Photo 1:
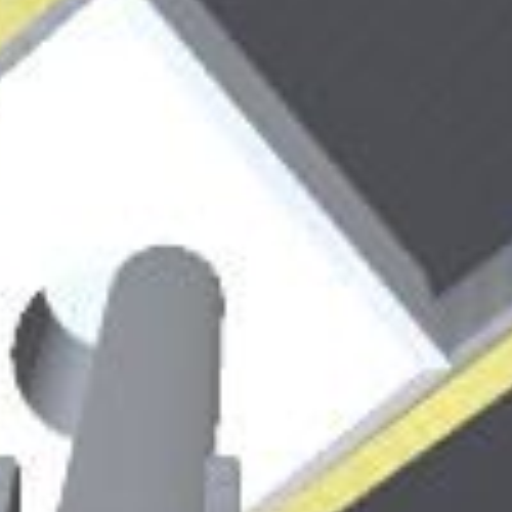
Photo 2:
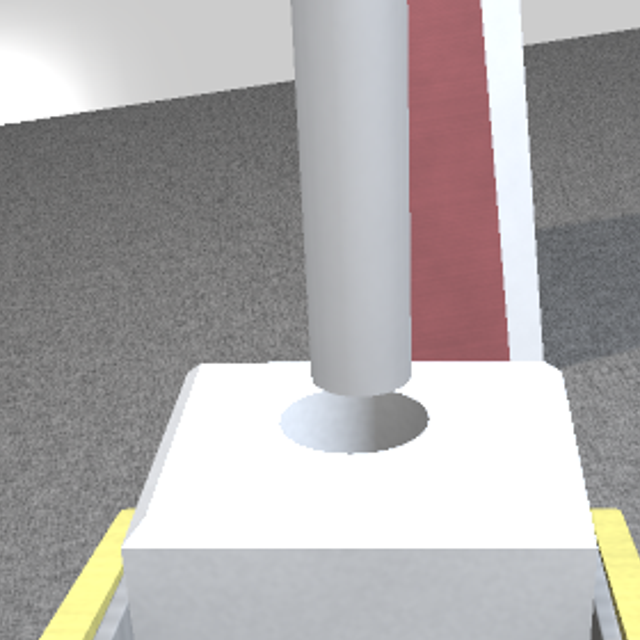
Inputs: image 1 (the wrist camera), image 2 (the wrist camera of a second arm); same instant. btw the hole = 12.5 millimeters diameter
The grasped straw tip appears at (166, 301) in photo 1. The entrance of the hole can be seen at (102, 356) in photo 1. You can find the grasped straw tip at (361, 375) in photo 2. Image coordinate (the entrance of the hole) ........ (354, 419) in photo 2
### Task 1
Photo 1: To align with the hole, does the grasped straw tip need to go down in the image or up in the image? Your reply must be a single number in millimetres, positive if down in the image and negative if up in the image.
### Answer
5

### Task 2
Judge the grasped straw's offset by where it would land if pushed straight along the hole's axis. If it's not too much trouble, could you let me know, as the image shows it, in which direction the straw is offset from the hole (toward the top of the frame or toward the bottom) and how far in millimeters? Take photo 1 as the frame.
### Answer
Toward the top of the frame, 5 mm

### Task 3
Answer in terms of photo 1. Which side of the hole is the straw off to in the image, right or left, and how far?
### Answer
Right, 4 mm

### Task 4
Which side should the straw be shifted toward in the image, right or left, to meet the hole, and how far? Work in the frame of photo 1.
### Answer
Left, 4 mm
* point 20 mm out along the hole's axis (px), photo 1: (87, 427)
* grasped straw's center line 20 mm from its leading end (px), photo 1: (156, 372)
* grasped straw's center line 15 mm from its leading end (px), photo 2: (354, 177)
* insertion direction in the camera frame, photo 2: [0.01, 0.85, 0.53]
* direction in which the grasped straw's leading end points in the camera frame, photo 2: [0.02, 0.85, 0.53]
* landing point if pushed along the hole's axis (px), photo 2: (363, 457)
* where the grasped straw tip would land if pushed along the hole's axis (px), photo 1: (168, 281)
